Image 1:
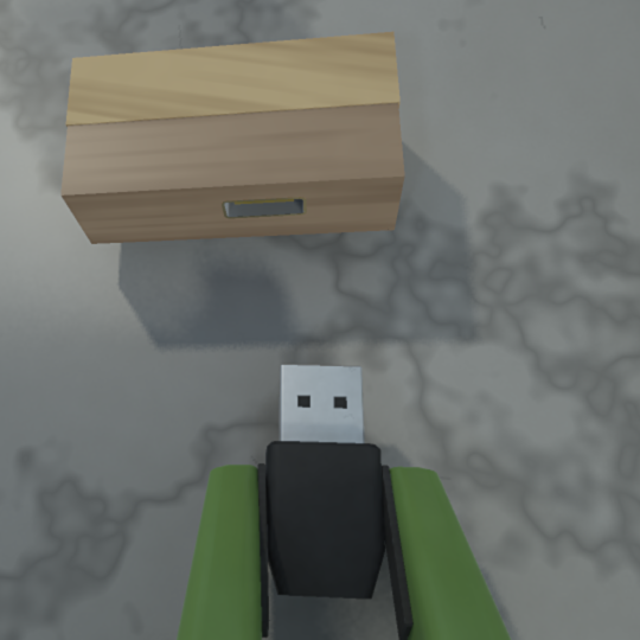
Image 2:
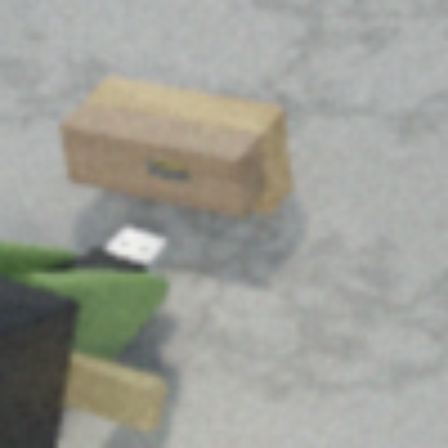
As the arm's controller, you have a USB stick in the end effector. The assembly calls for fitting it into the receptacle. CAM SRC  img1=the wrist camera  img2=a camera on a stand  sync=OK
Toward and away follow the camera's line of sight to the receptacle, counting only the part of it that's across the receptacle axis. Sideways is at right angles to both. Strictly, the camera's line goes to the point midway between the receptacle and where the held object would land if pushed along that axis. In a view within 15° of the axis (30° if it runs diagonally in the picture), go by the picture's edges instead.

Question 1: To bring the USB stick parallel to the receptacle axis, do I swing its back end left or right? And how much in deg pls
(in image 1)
Right, 1°

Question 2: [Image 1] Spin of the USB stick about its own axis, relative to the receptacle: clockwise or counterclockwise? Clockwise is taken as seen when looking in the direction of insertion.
Clockwise

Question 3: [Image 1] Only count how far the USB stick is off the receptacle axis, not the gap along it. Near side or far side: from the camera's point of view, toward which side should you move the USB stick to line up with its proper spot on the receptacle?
Near side

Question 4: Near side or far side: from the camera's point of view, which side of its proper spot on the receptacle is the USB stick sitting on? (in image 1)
Far side

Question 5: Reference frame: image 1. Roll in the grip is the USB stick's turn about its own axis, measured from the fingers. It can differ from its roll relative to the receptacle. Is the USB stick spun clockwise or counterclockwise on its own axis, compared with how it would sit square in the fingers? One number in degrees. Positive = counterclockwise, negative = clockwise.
0

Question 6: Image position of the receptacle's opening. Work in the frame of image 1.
[264, 207]

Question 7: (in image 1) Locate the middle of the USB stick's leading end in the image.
[319, 368]

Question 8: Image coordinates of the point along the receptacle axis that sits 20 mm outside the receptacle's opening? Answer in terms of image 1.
[265, 324]

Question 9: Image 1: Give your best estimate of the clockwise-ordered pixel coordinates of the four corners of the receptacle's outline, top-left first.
[224, 202], [303, 198], [303, 213], [227, 217]

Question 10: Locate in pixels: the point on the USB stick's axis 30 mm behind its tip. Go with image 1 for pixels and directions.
[323, 579]

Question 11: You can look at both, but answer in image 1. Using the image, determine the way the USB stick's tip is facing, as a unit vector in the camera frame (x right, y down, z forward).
[0.04, -0.93, 0.36]

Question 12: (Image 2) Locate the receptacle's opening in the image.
[168, 170]

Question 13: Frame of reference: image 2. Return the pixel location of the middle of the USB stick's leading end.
[146, 241]

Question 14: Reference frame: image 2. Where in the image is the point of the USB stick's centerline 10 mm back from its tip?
[125, 263]

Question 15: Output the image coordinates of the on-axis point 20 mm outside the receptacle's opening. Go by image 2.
[129, 212]

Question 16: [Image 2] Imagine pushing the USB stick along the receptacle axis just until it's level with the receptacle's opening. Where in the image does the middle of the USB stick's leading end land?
[196, 186]

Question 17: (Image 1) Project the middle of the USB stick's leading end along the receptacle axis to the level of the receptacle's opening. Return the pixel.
[314, 214]
